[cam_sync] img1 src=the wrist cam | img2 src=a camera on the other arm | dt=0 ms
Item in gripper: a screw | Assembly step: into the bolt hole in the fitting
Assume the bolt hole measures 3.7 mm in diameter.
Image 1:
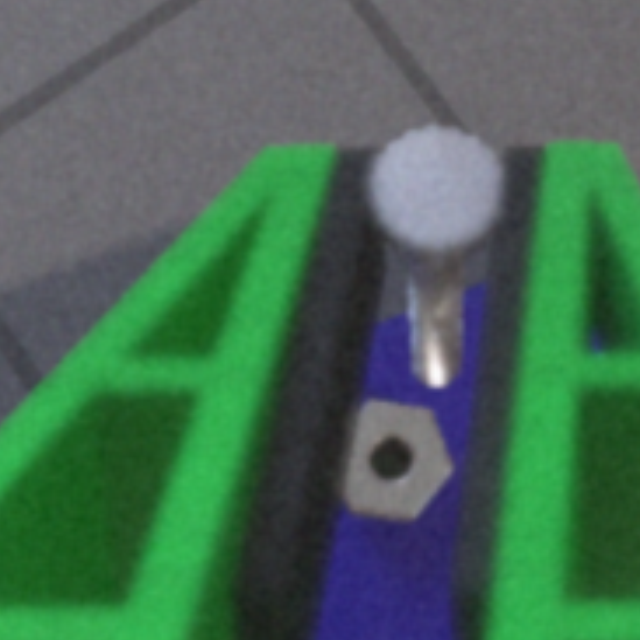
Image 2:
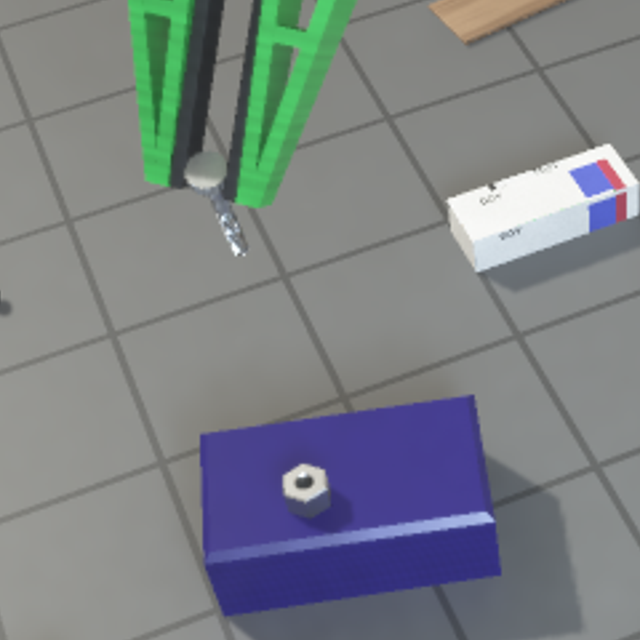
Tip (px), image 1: (436, 363)
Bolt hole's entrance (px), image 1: (391, 458)
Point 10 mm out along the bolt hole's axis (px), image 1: (396, 448)
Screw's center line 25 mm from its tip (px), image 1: (437, 186)
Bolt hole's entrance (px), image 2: (304, 481)
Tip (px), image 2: (241, 249)
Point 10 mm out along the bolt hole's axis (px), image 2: (296, 451)
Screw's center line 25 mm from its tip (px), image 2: (206, 169)
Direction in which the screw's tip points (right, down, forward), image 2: [0.05, 0.33, 0.94]
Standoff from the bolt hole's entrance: 66.7 mm
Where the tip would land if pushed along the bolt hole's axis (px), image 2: (304, 482)
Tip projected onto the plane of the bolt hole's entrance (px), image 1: (390, 457)
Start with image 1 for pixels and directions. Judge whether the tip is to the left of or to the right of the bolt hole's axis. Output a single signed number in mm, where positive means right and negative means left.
-0.1
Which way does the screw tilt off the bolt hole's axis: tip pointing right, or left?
Right
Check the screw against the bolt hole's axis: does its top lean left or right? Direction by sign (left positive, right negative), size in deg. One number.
4
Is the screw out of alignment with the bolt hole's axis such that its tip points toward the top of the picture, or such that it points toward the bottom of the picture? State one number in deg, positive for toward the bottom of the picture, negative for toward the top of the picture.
15
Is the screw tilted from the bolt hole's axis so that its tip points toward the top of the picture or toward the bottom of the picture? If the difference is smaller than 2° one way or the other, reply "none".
Down
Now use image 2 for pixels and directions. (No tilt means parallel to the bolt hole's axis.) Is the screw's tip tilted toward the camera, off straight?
No.
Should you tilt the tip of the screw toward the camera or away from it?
toward
